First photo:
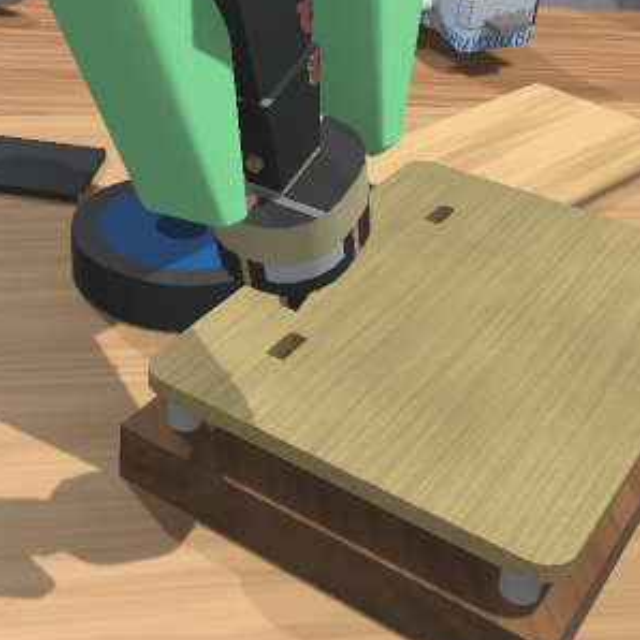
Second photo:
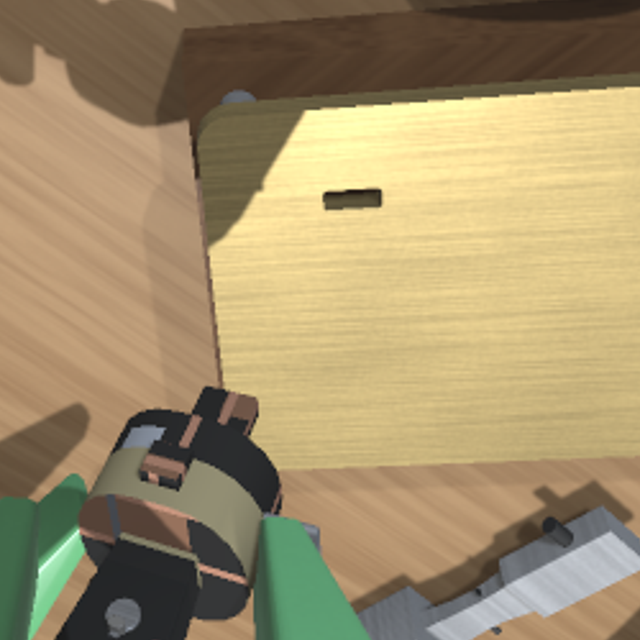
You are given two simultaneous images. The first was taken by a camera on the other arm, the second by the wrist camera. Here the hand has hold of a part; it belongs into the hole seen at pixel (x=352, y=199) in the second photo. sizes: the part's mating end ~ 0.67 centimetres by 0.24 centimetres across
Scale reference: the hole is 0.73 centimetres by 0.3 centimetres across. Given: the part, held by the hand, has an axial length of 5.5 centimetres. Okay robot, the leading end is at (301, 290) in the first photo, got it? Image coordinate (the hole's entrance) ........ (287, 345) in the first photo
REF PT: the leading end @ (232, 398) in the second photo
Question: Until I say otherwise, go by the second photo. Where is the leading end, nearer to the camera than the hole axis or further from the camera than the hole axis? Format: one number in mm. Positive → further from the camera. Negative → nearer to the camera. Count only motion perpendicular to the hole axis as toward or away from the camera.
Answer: 9.5
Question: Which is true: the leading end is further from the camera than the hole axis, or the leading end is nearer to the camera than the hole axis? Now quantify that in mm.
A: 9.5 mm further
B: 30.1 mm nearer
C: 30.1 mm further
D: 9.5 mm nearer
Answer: A
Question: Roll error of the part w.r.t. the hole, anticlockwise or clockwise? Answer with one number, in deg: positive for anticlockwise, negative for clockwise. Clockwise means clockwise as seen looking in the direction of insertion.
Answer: 0.3
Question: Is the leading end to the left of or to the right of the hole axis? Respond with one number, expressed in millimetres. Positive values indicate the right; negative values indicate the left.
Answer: -17.2
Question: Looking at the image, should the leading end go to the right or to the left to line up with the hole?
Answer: right
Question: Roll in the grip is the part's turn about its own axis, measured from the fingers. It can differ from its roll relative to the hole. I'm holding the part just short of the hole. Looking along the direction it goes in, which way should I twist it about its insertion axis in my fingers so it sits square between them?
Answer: Clockwise
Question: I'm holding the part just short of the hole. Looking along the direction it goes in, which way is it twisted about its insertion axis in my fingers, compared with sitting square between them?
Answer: Counterclockwise
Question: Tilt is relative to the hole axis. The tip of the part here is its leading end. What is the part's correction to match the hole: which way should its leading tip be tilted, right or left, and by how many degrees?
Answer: Left, 20.8 degrees
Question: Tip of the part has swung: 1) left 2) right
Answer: 2
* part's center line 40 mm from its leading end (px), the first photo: (265, 37)
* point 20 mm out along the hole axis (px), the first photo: (300, 230)
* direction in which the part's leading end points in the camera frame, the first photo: [0.20, 0.66, 0.72]
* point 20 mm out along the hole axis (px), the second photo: (374, 309)
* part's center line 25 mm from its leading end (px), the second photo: (148, 585)
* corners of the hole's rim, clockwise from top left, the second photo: (323, 192), (381, 188), (381, 207), (324, 210)
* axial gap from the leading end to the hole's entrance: 22.4 mm
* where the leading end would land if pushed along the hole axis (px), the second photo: (227, 268)
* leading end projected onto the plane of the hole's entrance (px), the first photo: (285, 429)
